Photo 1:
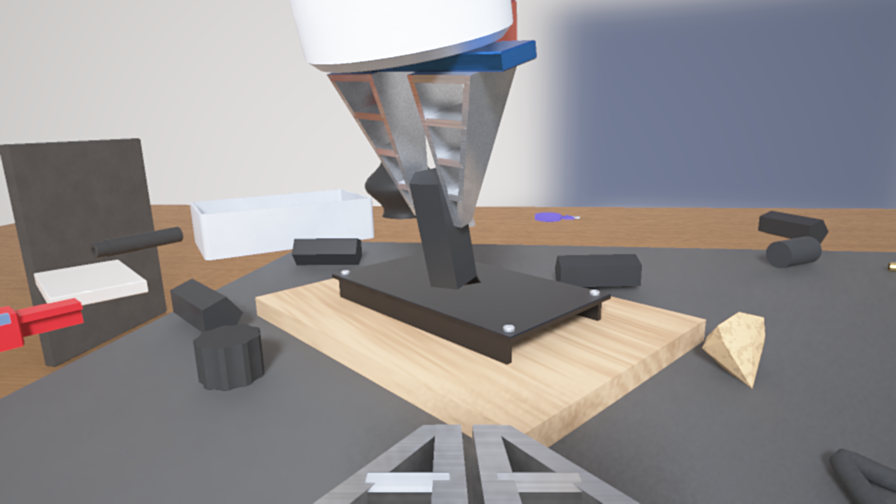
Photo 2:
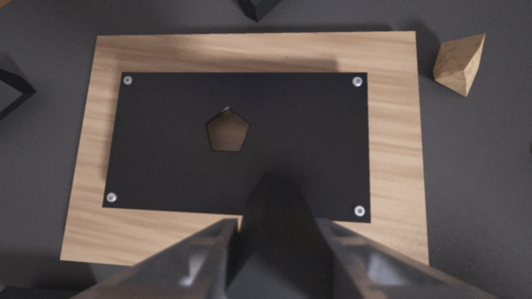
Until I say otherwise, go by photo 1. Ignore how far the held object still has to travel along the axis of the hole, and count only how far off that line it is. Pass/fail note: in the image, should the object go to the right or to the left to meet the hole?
To the right
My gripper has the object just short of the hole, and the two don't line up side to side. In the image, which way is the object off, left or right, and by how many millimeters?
Left, 3.9 mm
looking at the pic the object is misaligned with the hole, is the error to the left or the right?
to the left
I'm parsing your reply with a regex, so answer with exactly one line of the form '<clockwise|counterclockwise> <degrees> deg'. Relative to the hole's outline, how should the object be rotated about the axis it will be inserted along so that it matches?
clockwise 21 deg
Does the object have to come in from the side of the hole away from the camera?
No
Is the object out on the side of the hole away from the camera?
No
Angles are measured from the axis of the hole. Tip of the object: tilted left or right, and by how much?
Right by 8°
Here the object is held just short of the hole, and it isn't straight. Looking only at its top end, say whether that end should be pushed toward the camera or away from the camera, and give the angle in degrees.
Away from the camera, 15°
